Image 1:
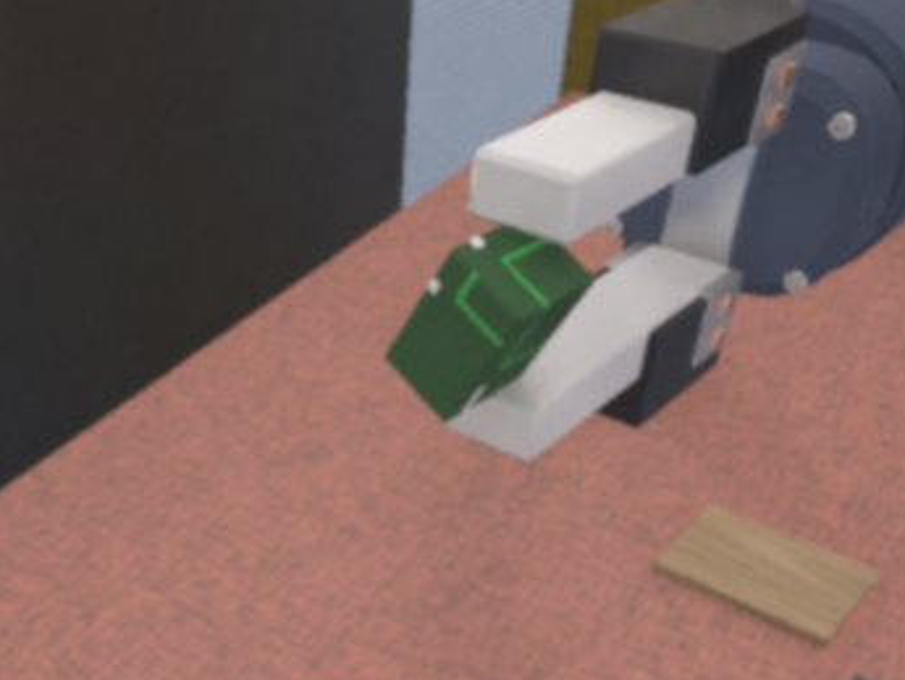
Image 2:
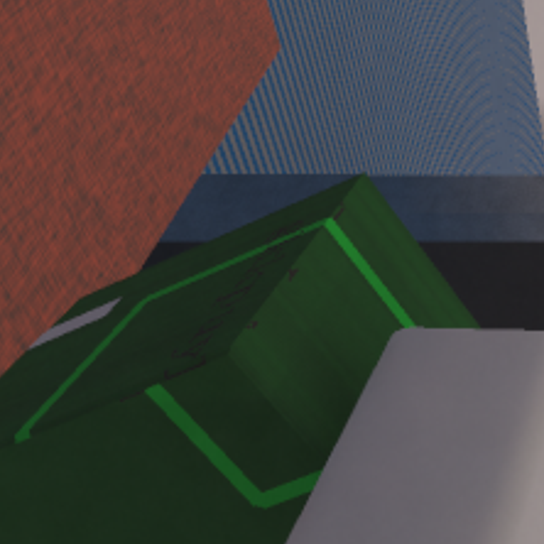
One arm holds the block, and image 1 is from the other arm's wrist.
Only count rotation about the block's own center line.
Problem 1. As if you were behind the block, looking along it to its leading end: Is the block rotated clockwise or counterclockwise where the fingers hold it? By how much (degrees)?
26.4 degrees counterclockwise
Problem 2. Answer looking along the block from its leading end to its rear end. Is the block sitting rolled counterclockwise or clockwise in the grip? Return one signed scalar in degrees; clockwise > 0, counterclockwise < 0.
26.4
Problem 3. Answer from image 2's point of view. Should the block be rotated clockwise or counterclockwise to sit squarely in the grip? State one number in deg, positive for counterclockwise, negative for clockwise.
-26.4
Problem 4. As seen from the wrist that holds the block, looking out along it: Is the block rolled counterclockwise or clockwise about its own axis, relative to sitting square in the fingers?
Counterclockwise
